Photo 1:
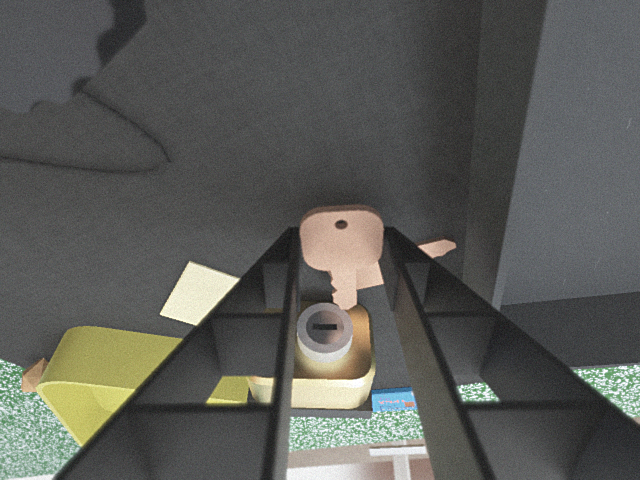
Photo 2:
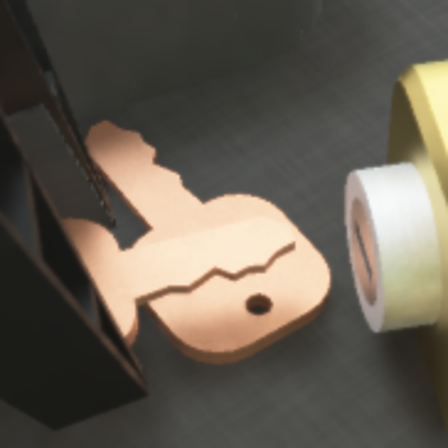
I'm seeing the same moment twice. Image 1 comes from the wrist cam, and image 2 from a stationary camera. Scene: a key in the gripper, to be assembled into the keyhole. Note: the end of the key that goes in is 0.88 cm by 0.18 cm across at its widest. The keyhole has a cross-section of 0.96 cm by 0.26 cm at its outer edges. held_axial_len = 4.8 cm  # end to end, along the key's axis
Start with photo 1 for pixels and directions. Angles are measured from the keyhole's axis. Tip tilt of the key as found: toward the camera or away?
As found, the tip is tilted 3° toward the camera.
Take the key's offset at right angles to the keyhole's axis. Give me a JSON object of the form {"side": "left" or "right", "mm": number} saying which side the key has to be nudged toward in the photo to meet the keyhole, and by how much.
{"side": "left", "mm": 7.0}
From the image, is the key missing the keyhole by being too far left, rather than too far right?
No
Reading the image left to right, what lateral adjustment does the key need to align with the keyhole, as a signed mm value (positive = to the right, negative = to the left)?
-7.0 mm
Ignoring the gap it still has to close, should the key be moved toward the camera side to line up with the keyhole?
Yes
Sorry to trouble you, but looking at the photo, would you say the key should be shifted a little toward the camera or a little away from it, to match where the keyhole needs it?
toward
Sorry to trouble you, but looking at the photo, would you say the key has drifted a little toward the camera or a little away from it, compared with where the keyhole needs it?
away
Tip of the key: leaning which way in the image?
Right
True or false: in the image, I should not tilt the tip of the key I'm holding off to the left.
False
